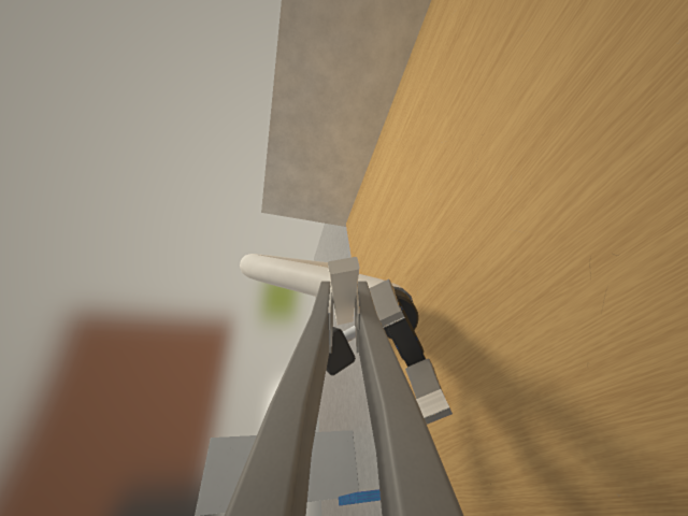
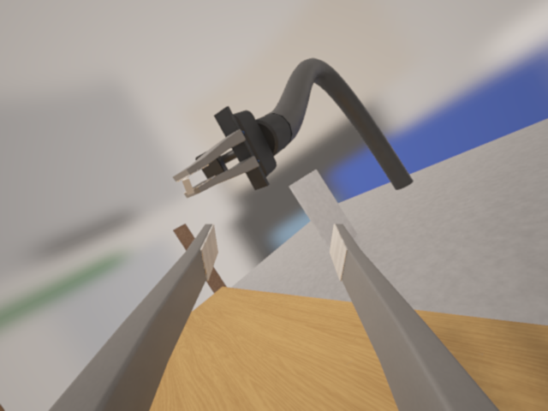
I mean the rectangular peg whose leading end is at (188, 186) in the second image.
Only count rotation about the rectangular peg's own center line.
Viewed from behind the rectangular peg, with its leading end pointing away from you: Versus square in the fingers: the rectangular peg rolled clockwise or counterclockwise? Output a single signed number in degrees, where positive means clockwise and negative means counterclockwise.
-11
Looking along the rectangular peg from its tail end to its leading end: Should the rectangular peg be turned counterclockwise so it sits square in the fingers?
no
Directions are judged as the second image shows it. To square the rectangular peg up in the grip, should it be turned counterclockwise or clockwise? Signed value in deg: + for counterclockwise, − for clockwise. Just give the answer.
11
